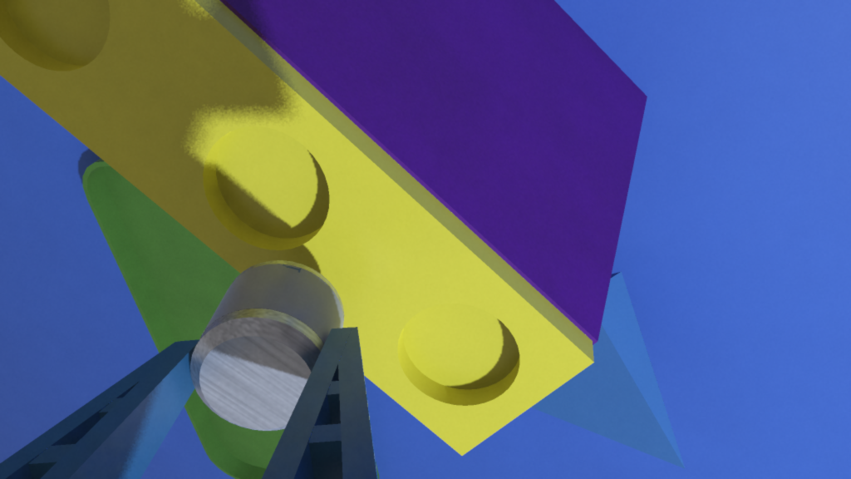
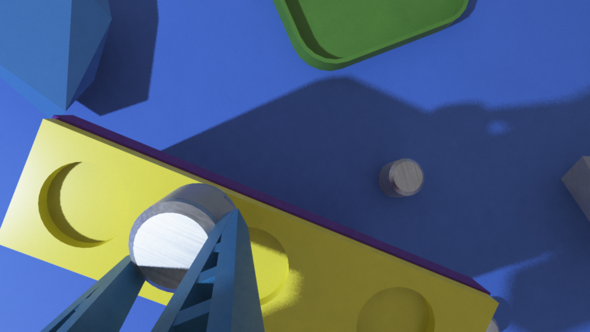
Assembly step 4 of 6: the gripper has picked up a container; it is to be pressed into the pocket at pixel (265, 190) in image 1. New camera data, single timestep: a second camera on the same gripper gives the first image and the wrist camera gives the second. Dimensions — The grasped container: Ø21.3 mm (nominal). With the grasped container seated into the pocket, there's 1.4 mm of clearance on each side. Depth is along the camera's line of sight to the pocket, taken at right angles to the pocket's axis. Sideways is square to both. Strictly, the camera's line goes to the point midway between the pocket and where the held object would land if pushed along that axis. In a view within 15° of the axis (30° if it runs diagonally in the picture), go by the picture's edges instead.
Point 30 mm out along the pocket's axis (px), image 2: (242, 311)
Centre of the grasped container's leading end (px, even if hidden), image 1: (287, 307)
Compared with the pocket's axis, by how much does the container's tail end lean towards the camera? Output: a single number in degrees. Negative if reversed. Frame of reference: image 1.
7
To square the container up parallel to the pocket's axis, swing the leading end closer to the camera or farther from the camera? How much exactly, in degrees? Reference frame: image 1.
7° closer
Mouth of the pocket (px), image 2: (246, 268)
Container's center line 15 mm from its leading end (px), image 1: (268, 355)
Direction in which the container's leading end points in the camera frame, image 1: [0.00, -0.42, 0.91]
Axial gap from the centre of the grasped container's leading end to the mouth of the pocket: 9 mm
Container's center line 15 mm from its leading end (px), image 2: (183, 239)
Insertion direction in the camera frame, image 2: [-0.09, -0.11, 0.99]
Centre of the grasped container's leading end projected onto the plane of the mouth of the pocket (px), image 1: (303, 283)
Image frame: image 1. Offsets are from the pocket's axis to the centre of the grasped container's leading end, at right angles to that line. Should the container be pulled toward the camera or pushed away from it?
pulled
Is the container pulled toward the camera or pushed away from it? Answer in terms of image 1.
pushed
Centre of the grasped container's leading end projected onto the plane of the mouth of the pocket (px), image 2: (205, 213)
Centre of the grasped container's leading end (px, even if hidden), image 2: (201, 220)
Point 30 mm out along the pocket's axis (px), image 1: (183, 268)
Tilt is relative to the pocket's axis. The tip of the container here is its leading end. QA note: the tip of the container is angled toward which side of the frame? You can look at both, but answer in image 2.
Right
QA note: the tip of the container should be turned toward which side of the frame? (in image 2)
Left
